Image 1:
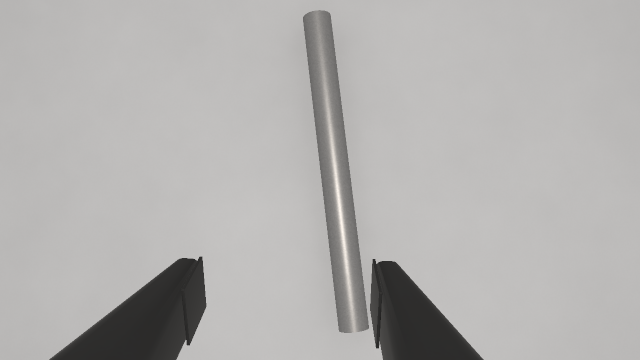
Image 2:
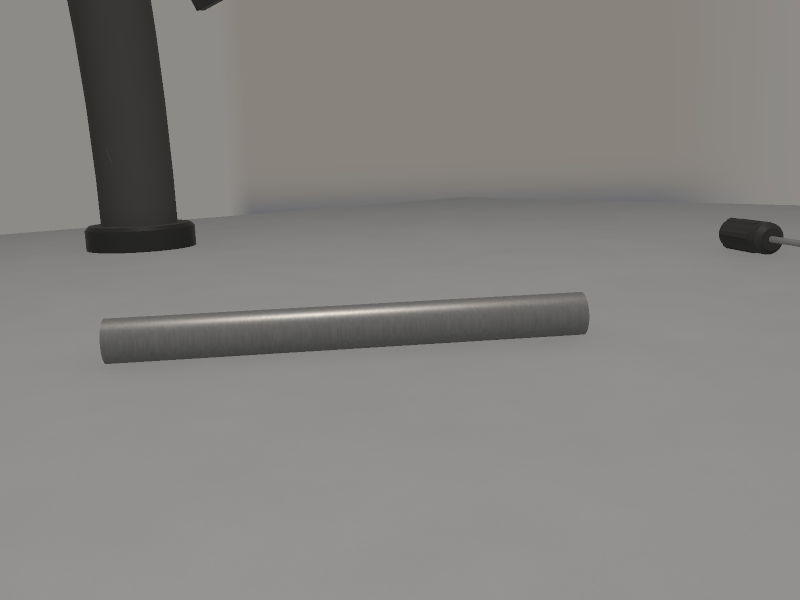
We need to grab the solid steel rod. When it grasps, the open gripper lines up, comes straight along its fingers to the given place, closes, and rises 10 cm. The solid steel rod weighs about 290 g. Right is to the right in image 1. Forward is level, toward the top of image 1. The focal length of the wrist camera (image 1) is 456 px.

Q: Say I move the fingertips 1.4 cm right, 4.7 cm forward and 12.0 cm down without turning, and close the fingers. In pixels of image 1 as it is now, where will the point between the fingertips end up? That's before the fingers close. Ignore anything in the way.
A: [331, 170]

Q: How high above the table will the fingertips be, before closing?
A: 1.2 cm

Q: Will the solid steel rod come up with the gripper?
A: Yes
